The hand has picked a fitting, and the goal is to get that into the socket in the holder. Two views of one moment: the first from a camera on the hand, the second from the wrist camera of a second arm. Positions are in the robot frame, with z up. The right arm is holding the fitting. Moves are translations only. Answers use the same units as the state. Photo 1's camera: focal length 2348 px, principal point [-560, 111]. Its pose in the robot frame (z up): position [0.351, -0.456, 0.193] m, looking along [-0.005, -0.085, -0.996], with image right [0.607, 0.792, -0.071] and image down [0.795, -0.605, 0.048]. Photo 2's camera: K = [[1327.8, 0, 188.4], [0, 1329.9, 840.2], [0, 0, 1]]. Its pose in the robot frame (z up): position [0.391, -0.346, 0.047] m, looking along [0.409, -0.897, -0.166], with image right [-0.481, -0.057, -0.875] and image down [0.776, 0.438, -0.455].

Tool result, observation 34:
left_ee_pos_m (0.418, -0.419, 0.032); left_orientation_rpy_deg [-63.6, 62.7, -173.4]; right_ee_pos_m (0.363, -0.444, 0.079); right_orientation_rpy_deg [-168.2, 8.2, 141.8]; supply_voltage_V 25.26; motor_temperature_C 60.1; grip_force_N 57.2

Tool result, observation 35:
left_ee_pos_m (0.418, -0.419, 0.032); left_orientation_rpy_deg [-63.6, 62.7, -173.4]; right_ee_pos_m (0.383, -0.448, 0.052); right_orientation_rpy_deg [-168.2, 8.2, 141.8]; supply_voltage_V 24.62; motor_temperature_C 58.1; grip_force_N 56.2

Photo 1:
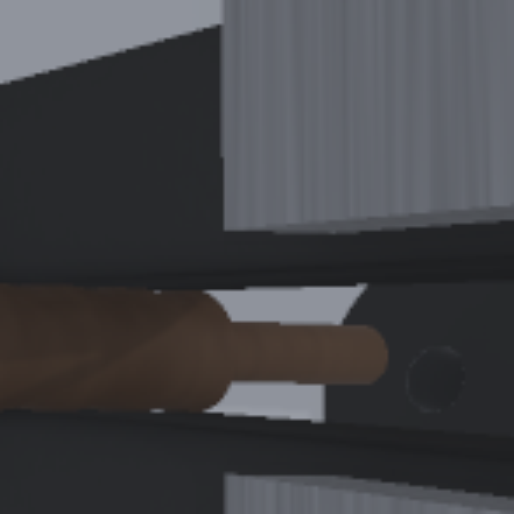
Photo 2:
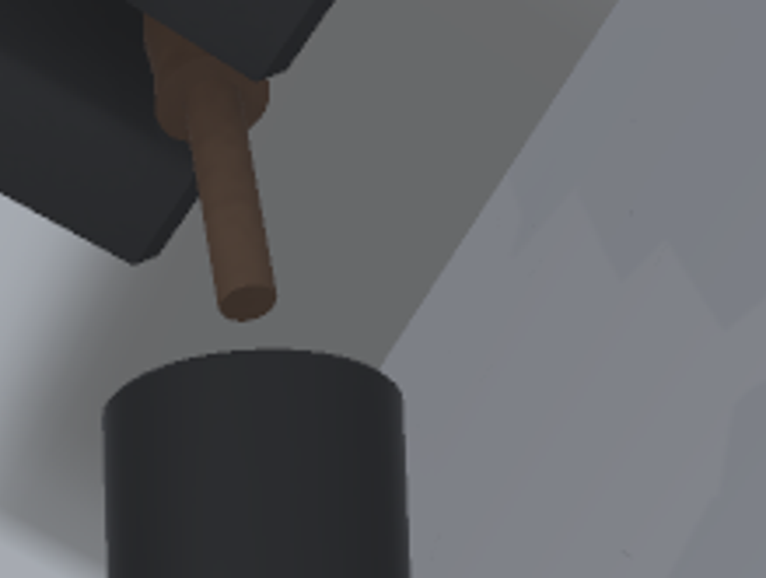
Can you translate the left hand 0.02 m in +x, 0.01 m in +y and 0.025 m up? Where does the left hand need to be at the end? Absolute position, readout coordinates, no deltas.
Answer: (0.438, -0.409, 0.057)

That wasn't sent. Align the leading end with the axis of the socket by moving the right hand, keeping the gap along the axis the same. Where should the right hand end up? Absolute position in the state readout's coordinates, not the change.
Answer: (0.383, -0.448, 0.052)

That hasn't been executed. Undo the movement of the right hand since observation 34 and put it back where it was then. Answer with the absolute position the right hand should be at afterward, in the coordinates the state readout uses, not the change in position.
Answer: (0.363, -0.444, 0.079)
